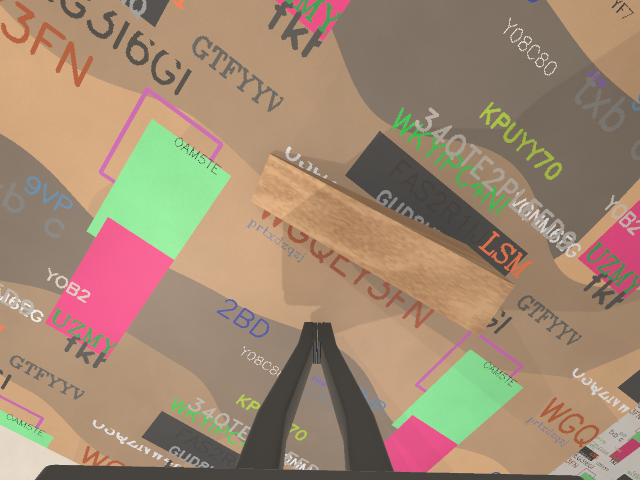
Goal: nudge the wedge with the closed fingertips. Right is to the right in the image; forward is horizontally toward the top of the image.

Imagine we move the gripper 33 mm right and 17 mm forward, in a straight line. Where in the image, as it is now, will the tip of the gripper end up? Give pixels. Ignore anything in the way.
(387, 302)

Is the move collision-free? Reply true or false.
true

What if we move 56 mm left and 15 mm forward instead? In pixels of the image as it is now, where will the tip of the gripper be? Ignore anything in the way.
(199, 304)
